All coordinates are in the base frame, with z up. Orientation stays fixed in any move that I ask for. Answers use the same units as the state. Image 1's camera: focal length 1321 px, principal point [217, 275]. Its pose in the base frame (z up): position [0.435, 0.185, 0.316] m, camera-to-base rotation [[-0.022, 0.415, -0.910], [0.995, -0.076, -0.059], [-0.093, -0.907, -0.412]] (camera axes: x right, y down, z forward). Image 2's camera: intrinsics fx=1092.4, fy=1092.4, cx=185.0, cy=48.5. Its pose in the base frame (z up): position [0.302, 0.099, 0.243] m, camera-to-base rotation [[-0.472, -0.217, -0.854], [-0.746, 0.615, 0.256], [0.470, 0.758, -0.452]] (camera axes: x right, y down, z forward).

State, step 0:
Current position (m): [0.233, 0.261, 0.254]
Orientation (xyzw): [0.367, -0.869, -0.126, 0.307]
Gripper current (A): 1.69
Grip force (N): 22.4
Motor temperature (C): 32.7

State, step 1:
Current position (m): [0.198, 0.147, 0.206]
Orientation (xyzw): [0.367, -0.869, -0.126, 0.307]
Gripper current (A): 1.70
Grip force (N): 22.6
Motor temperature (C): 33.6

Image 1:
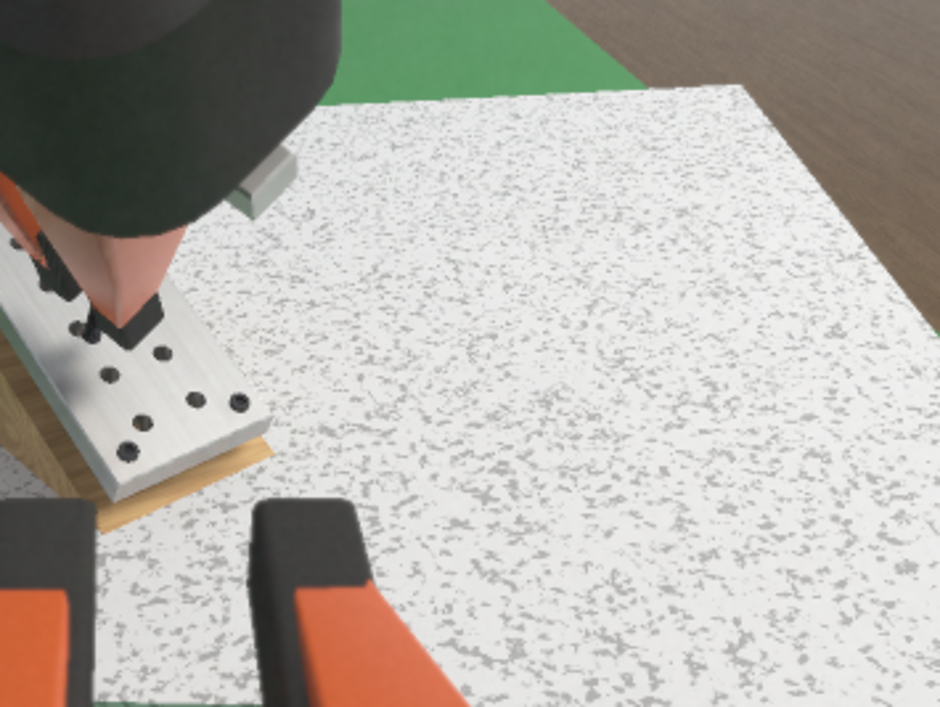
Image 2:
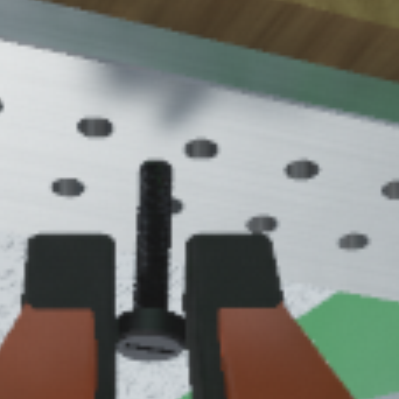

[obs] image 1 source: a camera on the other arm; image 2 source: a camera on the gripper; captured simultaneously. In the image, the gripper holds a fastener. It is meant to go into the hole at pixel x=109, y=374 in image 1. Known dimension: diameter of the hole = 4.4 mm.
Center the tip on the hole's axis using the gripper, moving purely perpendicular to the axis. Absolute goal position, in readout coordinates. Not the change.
[0.203, 0.151, 0.202]

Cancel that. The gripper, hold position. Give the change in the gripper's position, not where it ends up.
[0.000, 0.000, 0.000]
